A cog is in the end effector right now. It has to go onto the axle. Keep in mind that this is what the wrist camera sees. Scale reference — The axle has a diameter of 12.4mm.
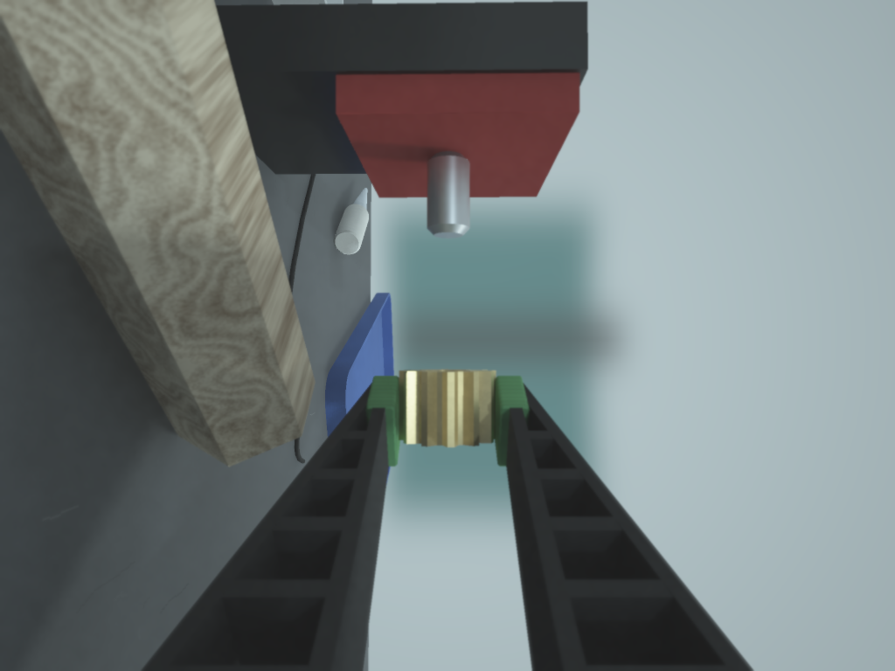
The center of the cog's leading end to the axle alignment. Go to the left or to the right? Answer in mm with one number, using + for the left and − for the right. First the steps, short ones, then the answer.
Leading end at (447, 370), axle at (448, 235)
Gap along the axis ≈ 39.2 mm
Pushed straight on, it lands at (447, 231)
Its miss has a component of 0.7 px to the left
Scale that way ≈ 3.48 px/mm
Offset = 0.7 / 3.48 = 0.2 mm
Final answer: -0.2
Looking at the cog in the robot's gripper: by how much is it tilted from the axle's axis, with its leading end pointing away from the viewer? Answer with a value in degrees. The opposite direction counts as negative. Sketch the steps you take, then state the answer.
If it were straight, the cog would be seen about 92° from end-on
It's seen about 92° from end-on
Its tail end leans 92 - 92 = 0°
Final answer: 0
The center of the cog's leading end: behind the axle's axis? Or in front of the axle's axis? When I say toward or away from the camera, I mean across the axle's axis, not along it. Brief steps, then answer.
Leading end at (447, 370), axle at (448, 235)
Gap along the axis ≈ 39.2 mm
Pushed straight on, it lands at (447, 231)
Its miss has a component of 3.6 px toward the viewer
Scale that way ≈ 0.74 px/mm
Offset = 3.6 / 0.74 = 4.9 mm
Final answer: In front
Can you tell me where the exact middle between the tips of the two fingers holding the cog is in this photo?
(447, 404)
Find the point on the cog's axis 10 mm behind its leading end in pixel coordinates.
(447, 406)
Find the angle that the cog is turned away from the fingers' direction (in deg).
61°
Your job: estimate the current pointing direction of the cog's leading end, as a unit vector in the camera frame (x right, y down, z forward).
[0.00, -1.00, 0.04]
